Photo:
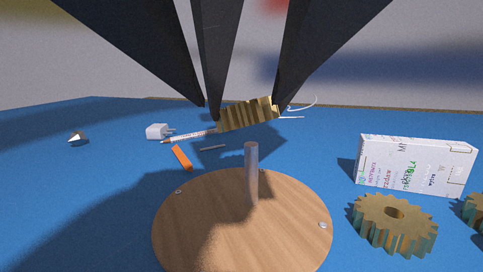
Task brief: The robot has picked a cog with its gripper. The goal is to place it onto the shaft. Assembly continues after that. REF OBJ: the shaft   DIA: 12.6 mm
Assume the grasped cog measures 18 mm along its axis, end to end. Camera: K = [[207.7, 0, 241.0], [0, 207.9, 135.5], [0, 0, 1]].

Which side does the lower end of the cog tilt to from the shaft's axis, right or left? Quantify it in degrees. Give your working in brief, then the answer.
Lower end at (249, 125)
10 mm back along its center line: (245, 113)
If it were straight, that would be at (248, 113)
The difference has a component of 2.9 px left
At about 1.22 px/mm, that's 2.9 / 1.22 = 2.4 mm
Its upper end leans asin(2.4 / 10) = 14° that way, so its lower end points right
So: right, 14°
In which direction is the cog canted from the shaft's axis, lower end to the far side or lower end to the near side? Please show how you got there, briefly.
If it were straight, the cog would be seen about 73° from end-on
It's seen about 89° from end-on
Its upper end leans 89 - 73 = 16° to the far side, so its lower end points to the near side
So: near side
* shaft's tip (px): (251, 143)
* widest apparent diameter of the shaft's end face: 14 px
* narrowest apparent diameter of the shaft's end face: 5 px
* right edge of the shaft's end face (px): (258, 143)
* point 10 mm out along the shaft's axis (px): (251, 133)
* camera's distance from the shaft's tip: 18.1 cm
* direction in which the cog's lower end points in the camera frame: [0.25, 0.97, 0.06]
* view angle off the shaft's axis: 68°
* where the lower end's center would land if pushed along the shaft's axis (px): (249, 145)
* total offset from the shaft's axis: 3.2 mm
